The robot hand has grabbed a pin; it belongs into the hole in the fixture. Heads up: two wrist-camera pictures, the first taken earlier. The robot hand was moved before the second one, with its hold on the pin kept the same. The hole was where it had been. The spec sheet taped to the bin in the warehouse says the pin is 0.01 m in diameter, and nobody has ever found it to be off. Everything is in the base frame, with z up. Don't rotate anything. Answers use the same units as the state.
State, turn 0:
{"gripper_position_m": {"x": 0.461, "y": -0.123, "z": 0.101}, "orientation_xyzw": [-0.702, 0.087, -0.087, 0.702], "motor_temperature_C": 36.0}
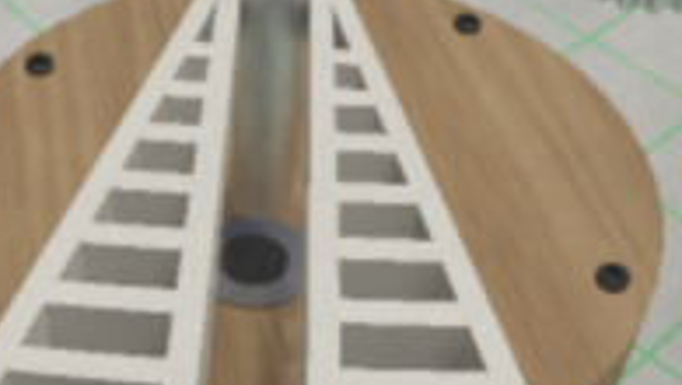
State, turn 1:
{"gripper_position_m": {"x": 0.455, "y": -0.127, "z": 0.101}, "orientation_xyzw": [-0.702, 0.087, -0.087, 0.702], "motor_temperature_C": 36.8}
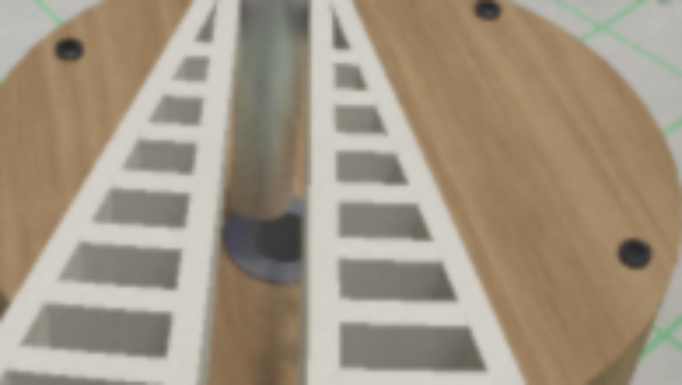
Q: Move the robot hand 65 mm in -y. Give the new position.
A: {"x": 0.455, "y": -0.192, "z": 0.101}
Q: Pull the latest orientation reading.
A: [-0.702, 0.087, -0.087, 0.702]
